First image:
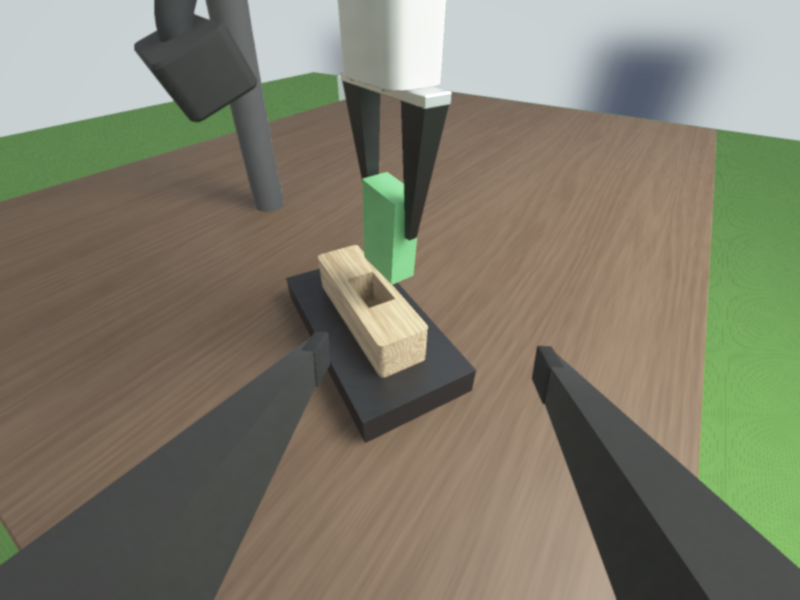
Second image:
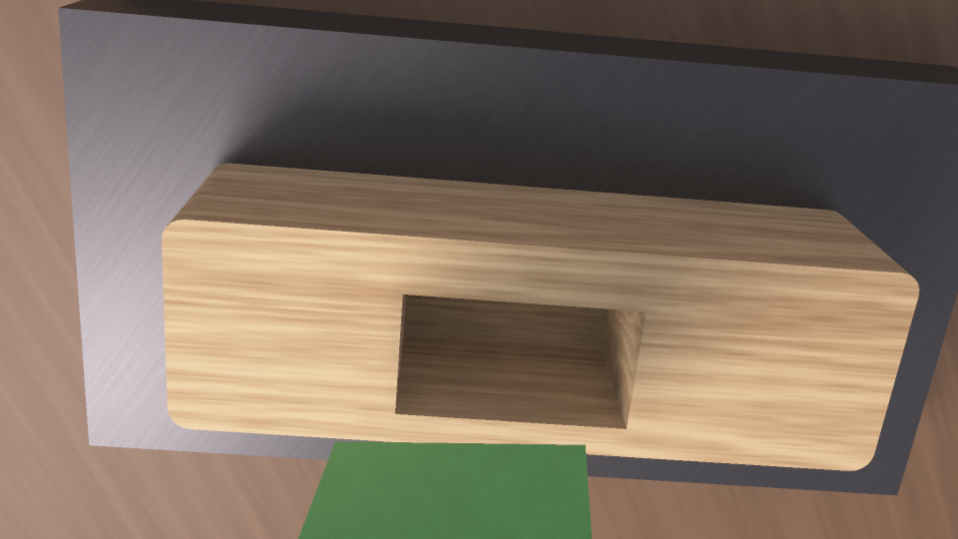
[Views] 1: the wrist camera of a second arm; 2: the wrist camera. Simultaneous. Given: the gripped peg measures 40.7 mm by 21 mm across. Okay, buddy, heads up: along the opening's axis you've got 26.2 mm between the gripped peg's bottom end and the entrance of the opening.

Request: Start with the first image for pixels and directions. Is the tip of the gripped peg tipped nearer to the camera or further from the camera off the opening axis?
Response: further
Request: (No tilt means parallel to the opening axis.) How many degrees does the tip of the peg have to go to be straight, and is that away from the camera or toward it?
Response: 5°, toward the camera
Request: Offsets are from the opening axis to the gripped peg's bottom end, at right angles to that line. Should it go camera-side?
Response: No.
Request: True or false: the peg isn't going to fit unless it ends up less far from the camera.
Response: False
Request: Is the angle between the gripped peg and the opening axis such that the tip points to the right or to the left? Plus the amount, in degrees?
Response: left, 2°
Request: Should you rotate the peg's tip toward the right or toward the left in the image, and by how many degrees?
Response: Toward the right, 2°
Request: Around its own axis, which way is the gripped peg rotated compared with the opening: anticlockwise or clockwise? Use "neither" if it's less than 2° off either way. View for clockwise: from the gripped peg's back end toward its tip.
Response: anticlockwise
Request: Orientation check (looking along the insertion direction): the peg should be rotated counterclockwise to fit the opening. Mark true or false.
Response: False
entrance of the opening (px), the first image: (370, 288)
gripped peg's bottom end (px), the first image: (387, 265)
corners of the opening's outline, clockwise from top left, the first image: (347, 279), (372, 271), (395, 298), (368, 308)
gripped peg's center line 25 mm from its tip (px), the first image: (388, 240)
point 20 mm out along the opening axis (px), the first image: (369, 269)
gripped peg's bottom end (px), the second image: (461, 497)
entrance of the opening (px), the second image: (518, 363)
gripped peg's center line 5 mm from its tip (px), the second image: (458, 515)
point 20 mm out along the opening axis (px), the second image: (525, 419)
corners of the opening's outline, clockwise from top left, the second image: (402, 294), (646, 311), (626, 429), (395, 414)
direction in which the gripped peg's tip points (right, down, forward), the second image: [0.07, -0.37, 0.93]
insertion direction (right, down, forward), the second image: [-0.02, -0.37, 0.93]
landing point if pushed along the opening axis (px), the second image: (460, 416)
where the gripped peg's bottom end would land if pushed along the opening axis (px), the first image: (388, 290)
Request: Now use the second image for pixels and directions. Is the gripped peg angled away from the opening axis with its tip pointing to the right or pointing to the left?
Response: right
